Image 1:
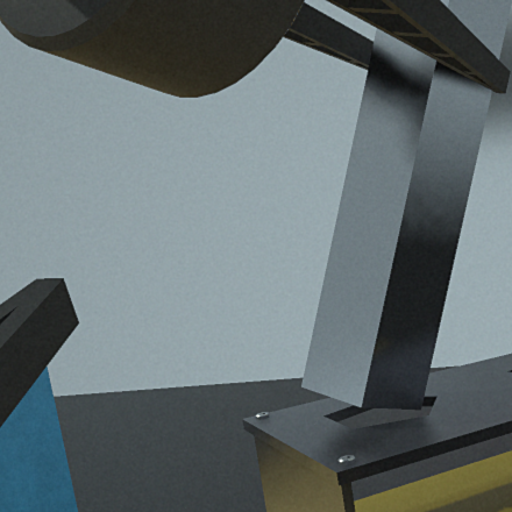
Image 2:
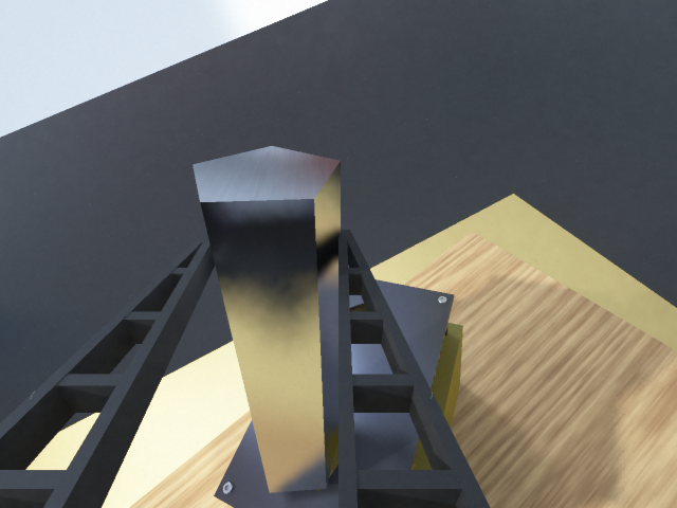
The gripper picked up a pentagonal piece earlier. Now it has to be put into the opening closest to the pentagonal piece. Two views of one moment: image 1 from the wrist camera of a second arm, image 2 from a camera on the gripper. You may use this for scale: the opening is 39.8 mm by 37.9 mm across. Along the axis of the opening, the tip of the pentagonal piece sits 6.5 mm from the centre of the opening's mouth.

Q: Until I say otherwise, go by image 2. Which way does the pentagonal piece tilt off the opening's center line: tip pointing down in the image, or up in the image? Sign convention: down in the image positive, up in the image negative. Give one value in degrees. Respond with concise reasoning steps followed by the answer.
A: Tip at [298, 451]
50 mm back along its center line: [290, 385]
If it were straight, that would be at [256, 419]
The difference has a component of 35.0 px up in the image
At about 2.72 px/mm, that's 35.0 / 2.72 = 12.9 mm
Its back end leans asin(12.9 / 50) = 15° that way, so its tip points down in the image
=> 15

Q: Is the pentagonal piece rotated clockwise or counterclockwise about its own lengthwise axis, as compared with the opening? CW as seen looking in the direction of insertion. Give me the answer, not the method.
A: counterclockwise

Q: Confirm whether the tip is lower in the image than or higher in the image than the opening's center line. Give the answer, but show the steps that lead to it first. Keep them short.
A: Tip at [298, 451], opening at [311, 442]
Gap along the axis ≈ 6.5 mm
Pushed straight in, it lands at [303, 454]
Its miss has a component of 11.7 px down in the image
Scale that way ≈ 2.28 px/mm
Offset = 11.7 / 2.28 = 5.1 mm
=> lower
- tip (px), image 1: [362, 395]
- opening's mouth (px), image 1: [383, 410]
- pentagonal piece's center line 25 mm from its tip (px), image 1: [378, 322]
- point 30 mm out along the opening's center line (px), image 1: [371, 323]
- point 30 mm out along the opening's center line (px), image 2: [291, 424]
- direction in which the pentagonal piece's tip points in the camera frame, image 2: [0.00, 0.83, 0.56]
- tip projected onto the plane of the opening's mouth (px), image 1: [365, 413]
